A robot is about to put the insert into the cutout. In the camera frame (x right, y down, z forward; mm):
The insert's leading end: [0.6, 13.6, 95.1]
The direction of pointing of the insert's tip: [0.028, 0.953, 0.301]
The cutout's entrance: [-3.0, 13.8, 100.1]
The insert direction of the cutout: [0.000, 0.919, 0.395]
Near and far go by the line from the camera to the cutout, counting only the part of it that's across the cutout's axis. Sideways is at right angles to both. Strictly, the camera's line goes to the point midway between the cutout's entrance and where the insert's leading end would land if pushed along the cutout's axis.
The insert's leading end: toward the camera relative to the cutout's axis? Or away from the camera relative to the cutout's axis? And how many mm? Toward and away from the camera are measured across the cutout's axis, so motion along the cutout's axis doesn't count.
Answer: 4.5 mm toward

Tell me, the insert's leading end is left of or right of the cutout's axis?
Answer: right

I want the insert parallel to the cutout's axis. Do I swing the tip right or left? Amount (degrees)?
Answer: 2 deg left

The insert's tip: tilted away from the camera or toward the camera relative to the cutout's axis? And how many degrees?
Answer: 6 deg toward
